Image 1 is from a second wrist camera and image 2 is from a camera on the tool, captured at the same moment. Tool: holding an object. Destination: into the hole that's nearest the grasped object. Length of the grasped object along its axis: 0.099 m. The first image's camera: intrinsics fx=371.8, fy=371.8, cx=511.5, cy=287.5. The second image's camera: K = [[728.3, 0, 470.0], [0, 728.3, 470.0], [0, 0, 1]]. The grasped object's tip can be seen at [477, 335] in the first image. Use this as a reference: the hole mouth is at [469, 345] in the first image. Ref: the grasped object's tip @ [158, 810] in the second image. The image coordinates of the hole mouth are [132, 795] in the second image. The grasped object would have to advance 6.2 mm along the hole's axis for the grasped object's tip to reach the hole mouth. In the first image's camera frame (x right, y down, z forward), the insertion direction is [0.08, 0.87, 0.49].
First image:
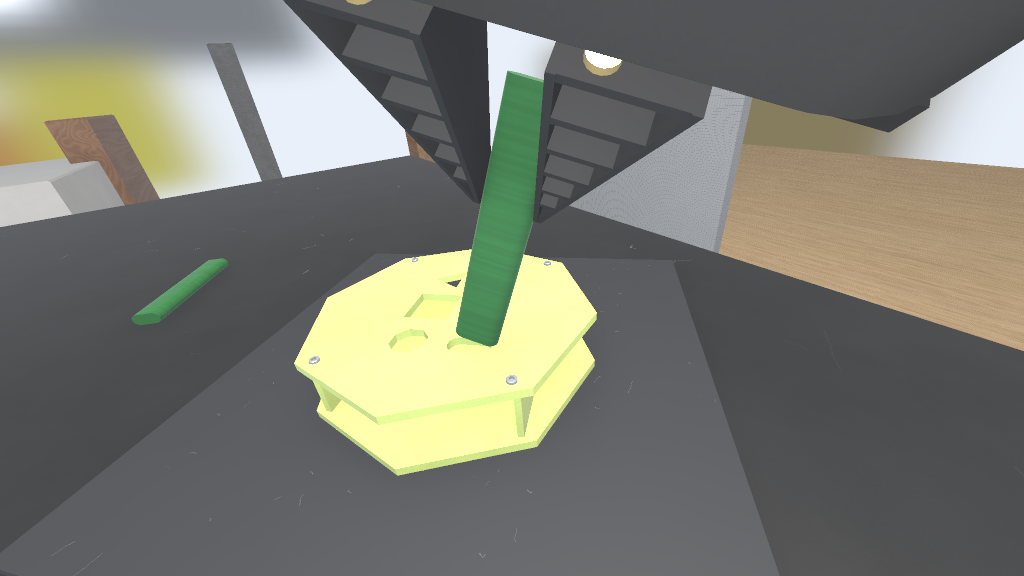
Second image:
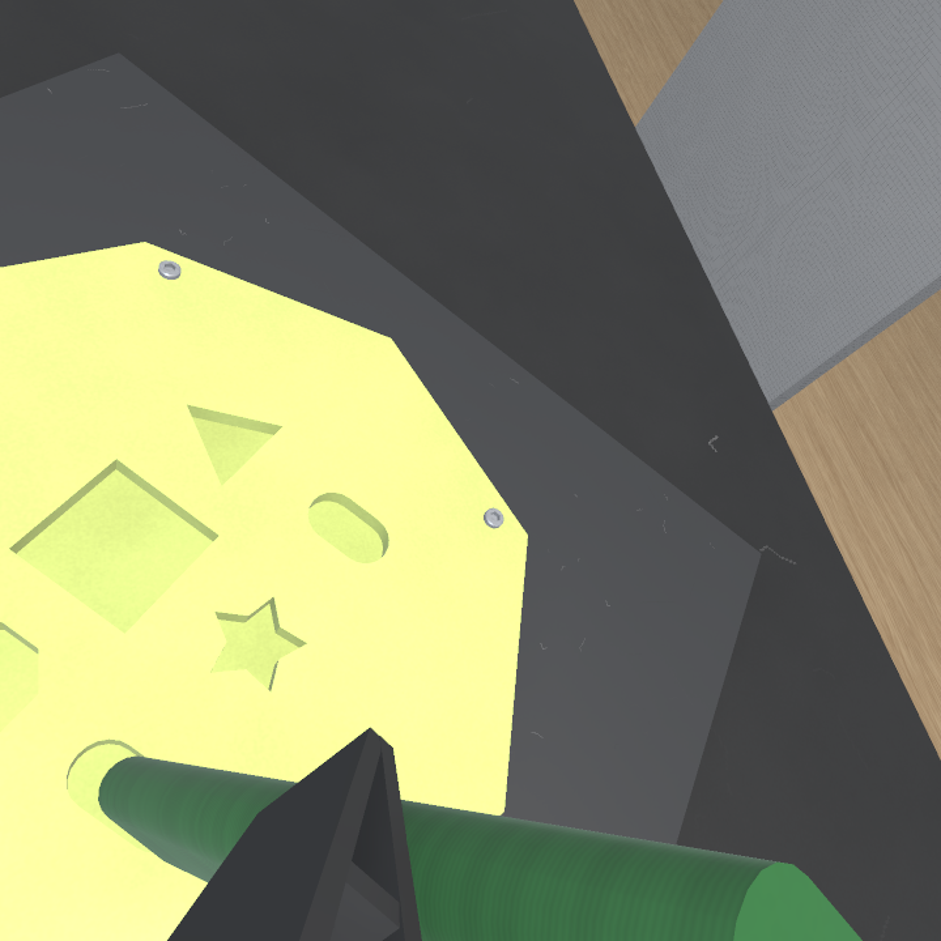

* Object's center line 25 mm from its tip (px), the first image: [488, 288]
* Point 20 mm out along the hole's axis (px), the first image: [462, 307]
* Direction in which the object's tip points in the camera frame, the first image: [-0.23, 0.80, 0.55]
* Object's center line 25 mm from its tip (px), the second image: [223, 832]
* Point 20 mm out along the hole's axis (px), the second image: [138, 777]
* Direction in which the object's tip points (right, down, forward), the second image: [-0.63, 0.24, 0.74]
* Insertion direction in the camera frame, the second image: [-0.41, 0.47, 0.79]
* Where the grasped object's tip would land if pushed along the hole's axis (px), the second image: [155, 814]
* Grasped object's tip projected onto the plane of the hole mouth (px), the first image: [478, 346]

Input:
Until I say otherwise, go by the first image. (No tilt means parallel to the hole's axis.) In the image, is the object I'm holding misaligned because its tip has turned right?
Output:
No

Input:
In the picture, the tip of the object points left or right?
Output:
left

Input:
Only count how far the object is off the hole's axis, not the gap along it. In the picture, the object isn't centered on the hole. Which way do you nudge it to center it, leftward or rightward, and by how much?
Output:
Leftward, 4 mm

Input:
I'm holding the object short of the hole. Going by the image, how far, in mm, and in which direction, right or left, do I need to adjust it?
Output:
4 mm, left

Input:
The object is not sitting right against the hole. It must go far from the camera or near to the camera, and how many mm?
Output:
Far from the camera, by 2 mm.

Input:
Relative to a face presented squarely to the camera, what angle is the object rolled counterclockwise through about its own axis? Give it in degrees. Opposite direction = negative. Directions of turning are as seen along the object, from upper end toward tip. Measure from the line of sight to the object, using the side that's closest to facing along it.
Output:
-9

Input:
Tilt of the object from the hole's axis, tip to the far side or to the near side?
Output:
Far side

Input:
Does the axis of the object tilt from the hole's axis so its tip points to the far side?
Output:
Yes
